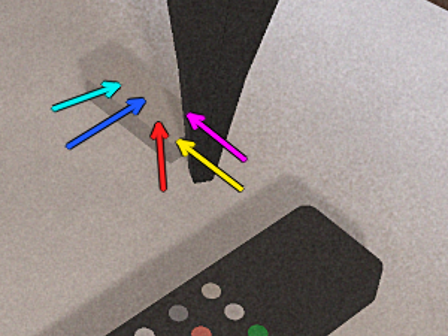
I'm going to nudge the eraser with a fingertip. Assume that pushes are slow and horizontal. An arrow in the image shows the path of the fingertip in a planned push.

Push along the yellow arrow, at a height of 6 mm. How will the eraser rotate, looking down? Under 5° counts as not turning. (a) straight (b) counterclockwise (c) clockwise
a
